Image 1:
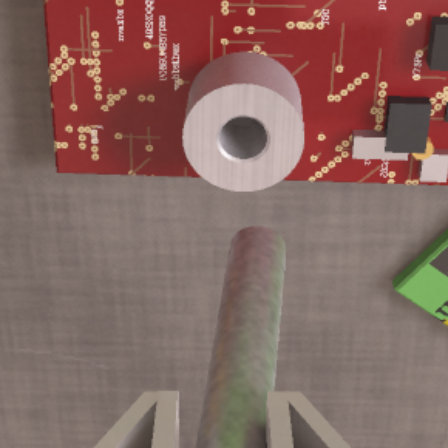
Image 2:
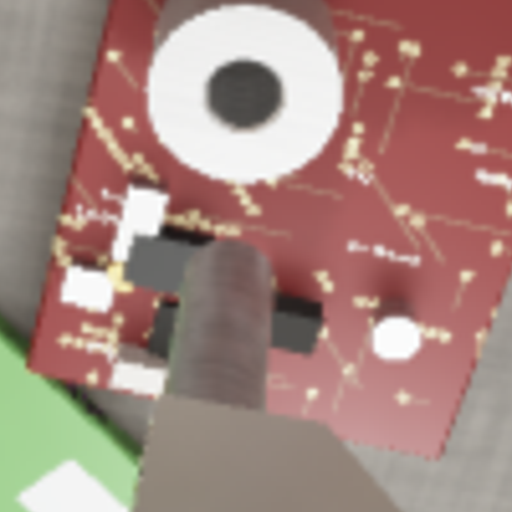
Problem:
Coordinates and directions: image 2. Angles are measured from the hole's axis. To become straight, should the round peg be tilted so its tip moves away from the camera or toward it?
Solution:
It should be tilted so its tip moves toward the camera.

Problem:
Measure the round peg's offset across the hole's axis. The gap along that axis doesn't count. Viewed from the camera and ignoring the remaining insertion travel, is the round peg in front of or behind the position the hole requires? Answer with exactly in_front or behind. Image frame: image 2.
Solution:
behind

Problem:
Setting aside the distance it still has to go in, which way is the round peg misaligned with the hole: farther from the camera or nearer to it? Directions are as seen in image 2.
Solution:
Farther

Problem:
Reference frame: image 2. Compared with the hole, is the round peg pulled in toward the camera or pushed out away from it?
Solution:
Pushed out

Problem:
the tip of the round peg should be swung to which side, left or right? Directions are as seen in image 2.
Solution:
left

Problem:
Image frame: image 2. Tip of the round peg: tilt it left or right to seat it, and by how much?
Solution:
Left by 3°

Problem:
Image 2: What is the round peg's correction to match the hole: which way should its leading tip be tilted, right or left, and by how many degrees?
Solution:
Left, 3 degrees

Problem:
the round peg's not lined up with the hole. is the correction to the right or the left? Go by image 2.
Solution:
to the right

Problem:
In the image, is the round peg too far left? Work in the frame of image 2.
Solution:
Yes
